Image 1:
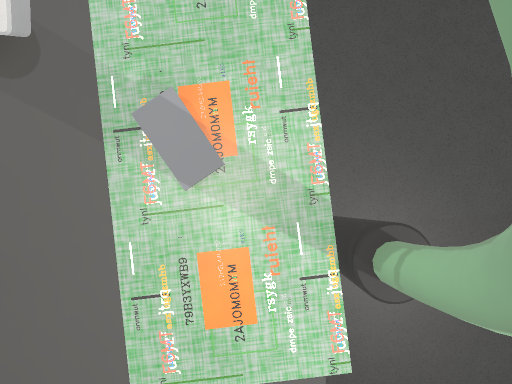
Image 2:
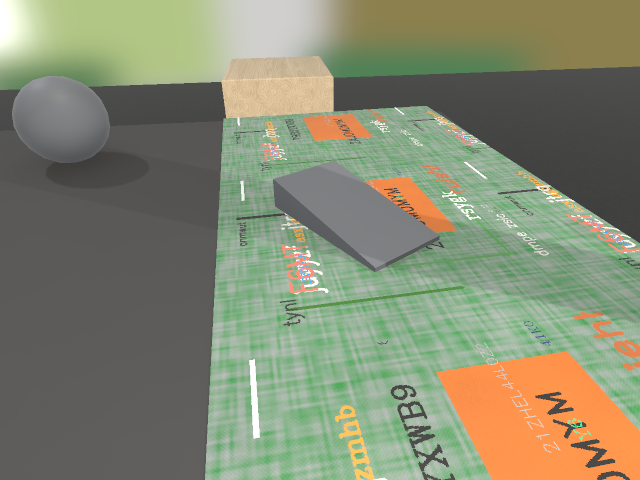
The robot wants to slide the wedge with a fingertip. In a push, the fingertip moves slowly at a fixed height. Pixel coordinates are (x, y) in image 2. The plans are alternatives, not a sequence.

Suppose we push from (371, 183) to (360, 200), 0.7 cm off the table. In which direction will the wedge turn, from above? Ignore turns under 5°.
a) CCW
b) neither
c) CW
c

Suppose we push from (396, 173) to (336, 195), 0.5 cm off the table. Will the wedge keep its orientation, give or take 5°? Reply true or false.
false

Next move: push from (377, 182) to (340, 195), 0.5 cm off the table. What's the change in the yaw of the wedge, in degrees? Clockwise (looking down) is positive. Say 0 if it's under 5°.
-20

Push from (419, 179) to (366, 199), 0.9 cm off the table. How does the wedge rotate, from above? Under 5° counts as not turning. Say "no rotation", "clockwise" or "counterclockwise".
clockwise

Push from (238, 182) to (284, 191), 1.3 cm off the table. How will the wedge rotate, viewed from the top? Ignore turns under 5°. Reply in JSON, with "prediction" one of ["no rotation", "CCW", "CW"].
{"prediction": "no rotation"}

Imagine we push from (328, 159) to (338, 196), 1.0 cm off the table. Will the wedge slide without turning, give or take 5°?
Yes.

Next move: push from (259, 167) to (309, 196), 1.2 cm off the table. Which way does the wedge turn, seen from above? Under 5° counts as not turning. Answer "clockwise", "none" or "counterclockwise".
counterclockwise

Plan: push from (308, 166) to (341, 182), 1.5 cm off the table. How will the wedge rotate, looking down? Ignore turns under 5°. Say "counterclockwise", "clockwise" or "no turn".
clockwise

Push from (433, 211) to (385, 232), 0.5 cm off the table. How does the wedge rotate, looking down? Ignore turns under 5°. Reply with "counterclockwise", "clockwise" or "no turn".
clockwise
